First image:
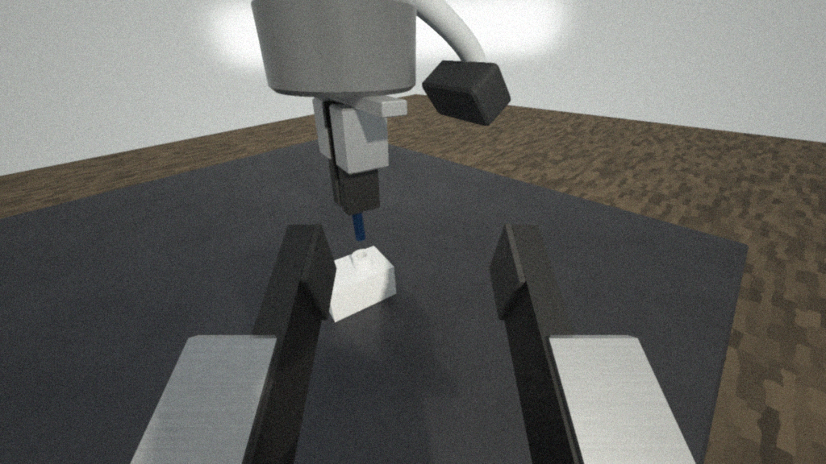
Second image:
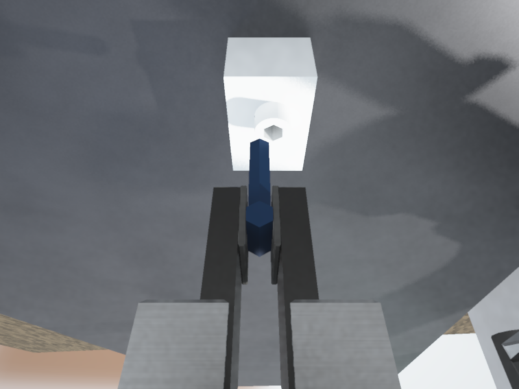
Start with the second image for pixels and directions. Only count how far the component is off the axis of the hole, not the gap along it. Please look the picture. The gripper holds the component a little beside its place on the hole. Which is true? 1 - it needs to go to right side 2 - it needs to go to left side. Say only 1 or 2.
1
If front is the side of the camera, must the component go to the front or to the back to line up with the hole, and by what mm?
To the back, 3.1 mm.
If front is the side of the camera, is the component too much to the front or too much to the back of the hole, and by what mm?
Too much to the front, 3.1 mm.
